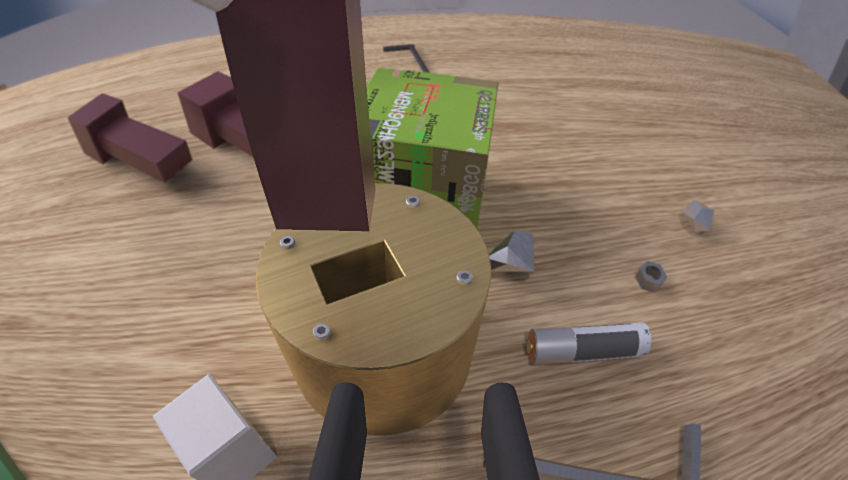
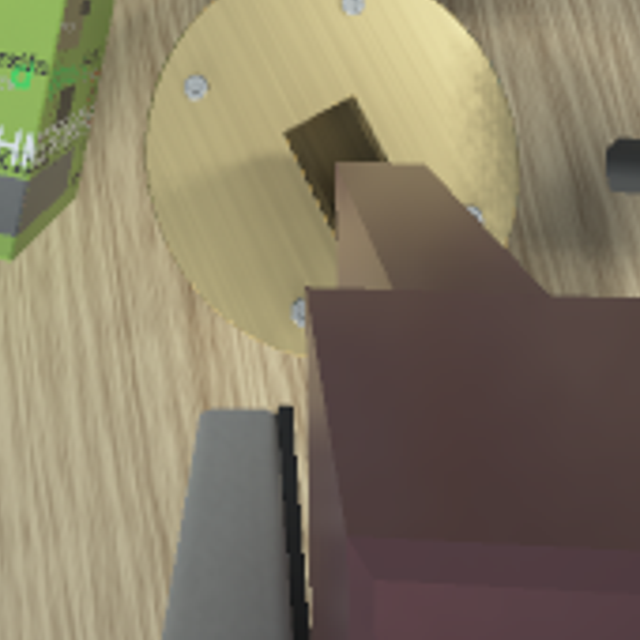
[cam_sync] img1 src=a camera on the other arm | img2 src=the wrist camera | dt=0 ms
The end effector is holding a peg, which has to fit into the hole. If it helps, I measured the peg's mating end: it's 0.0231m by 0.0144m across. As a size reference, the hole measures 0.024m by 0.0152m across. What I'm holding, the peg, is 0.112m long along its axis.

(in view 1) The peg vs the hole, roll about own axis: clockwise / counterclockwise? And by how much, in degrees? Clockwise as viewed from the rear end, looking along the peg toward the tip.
clockwise, 28°
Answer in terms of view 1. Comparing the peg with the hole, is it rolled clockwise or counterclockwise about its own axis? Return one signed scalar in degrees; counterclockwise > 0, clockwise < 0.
-28
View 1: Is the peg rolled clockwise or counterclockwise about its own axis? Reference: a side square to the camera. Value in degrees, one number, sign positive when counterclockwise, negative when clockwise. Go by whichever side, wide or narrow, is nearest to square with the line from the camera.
-18
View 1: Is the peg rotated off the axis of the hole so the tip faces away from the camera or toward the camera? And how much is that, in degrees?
0°
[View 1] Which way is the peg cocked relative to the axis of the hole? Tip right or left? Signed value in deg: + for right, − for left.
1
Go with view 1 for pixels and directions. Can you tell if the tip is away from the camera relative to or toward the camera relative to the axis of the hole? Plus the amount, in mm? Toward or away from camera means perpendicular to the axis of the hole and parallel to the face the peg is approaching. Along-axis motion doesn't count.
toward, 1.1 mm
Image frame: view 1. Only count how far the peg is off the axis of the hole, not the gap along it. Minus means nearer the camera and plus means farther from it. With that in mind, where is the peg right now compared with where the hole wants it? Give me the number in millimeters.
-1.1 mm
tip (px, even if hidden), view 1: (327, 212)
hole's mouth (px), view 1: (356, 270)
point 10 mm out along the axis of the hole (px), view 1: (353, 248)
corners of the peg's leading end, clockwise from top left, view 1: (293, 195), (370, 196), (365, 231), (282, 229)
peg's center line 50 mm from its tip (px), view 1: (293, 22)
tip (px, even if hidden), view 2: (381, 238)
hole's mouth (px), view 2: (350, 174)
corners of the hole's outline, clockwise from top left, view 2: (284, 133), (353, 95), (417, 217), (346, 257)
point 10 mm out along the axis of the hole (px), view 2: (355, 185)
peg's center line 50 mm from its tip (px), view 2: (447, 371)
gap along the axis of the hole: 26.1 mm
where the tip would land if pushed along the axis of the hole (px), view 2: (363, 203)
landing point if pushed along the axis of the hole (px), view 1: (338, 276)
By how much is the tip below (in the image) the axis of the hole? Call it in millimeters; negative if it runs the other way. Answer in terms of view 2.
5.0
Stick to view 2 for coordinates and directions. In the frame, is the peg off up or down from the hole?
down
